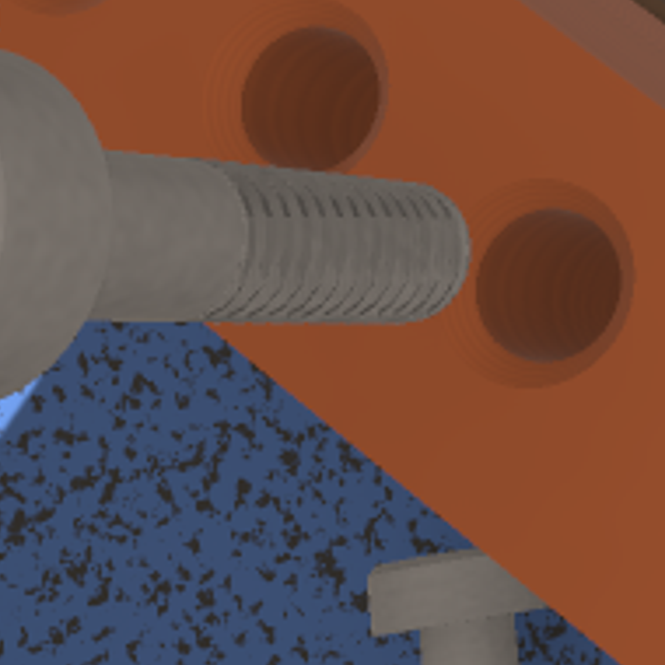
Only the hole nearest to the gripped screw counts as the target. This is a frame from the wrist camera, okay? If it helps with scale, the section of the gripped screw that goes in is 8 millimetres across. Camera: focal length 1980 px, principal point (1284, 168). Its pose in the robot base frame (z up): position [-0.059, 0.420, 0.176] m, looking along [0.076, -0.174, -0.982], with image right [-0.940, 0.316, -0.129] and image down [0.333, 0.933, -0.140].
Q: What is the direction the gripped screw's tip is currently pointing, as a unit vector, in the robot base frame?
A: [-0.11, -0.02, -0.99]
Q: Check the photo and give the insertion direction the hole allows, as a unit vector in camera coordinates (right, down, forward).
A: [0.13, 0.14, 0.98]
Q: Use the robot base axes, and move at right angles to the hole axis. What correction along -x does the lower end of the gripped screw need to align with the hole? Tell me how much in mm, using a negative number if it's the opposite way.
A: 3.1
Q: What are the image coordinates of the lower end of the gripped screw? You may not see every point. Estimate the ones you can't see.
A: (412, 253)
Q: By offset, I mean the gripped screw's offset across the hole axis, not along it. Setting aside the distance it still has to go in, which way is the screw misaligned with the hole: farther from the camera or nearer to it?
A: Farther
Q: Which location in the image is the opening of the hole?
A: (534, 282)
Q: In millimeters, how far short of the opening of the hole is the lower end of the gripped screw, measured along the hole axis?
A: 6.9 mm
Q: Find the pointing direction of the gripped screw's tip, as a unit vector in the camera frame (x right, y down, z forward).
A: [0.22, 0.08, 0.97]
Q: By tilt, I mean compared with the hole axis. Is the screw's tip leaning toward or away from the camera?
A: It's leaning toward the camera.
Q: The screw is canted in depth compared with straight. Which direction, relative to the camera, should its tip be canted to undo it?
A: Away from the camera
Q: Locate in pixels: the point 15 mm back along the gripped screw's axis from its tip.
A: (211, 241)
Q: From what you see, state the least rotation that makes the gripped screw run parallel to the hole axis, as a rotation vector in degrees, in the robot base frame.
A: [1, -6, 0]
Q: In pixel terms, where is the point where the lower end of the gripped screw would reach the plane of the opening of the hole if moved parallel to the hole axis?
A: (477, 264)
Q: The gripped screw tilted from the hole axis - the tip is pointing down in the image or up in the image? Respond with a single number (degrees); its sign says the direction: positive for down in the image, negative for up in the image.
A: -4
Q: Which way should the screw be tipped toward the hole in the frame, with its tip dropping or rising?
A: dropping
